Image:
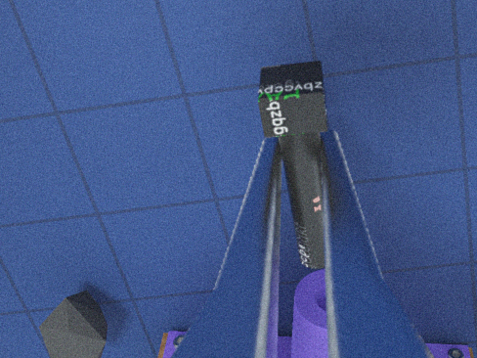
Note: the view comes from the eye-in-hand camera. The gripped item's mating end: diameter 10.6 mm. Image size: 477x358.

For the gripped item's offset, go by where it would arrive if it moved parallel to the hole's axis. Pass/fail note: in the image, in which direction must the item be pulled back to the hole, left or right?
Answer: Right
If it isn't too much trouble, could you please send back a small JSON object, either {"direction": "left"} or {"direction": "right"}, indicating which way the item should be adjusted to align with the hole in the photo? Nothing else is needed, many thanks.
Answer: {"direction": "right"}
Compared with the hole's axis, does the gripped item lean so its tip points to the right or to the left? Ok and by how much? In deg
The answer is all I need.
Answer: Right, 9°
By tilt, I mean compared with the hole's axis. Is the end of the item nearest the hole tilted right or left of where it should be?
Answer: right
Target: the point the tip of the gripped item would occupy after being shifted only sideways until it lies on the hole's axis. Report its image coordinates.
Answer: [338, 248]
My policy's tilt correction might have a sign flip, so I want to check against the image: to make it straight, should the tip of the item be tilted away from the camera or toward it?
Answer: The tip should be tilted toward the camera.
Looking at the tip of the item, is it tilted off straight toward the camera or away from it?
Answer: Away
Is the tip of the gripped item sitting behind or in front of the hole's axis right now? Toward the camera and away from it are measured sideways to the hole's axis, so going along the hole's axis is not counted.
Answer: In front
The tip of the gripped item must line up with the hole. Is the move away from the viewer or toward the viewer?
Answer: Away
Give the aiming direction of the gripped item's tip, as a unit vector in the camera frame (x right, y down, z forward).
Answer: [0.12, 0.84, 0.52]
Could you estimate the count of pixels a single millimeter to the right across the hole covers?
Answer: 3.3
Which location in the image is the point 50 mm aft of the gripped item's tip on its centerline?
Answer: [295, 113]
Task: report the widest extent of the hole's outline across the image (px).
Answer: 39 px
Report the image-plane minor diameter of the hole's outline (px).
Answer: 29 px
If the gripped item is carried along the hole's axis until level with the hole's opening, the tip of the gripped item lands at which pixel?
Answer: [313, 304]
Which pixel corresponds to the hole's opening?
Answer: [334, 297]
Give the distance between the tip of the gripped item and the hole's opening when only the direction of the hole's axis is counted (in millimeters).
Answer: 20.3 mm
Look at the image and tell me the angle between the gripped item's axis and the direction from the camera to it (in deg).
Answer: 44°
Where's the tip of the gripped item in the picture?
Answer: [317, 254]
